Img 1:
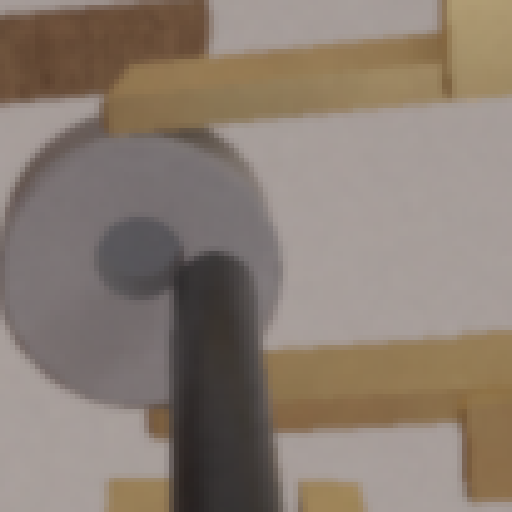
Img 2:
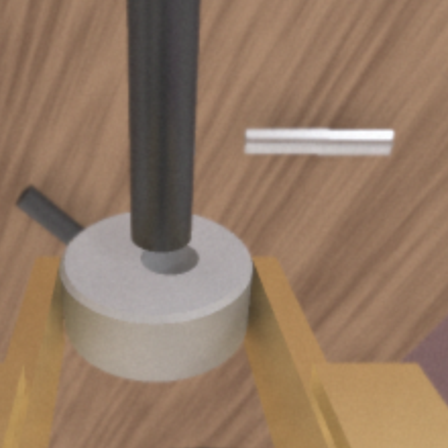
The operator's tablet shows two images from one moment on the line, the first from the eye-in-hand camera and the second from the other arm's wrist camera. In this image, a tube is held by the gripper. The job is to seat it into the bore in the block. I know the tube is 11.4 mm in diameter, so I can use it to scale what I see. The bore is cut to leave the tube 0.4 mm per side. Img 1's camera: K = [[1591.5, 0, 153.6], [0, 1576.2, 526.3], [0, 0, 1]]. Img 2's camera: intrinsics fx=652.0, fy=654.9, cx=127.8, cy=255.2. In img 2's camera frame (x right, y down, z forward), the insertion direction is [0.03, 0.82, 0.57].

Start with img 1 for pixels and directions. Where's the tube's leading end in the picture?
(213, 292)
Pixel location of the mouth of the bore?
(140, 259)
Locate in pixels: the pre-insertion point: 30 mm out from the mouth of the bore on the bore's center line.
(143, 336)
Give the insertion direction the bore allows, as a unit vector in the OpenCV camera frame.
[-0.02, -0.47, 0.88]
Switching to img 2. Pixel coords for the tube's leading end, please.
(161, 236)
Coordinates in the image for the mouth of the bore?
(169, 257)
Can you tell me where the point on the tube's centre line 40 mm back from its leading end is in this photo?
(163, 11)
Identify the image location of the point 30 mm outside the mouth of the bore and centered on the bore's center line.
(171, 121)
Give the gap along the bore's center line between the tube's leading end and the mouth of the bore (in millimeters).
11 mm
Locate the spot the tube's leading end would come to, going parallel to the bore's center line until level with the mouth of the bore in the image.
(161, 285)
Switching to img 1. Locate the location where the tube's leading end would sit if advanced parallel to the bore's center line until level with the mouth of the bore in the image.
(209, 265)
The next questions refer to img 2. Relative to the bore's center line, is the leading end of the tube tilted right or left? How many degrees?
Left, 0.5°
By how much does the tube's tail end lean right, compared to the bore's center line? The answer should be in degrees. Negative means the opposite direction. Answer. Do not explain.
0.5
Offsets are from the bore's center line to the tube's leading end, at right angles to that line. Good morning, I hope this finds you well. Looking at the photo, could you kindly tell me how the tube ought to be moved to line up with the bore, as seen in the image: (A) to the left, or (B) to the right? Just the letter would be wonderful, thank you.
B
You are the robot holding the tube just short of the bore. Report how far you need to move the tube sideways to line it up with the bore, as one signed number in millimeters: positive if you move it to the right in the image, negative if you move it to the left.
+2 mm
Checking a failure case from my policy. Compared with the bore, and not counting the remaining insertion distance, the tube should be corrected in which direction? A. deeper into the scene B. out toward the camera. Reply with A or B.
A
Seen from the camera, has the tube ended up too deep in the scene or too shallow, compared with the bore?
Too shallow
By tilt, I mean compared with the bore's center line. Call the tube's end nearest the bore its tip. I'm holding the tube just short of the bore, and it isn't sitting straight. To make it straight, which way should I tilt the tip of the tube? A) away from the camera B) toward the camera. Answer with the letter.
A
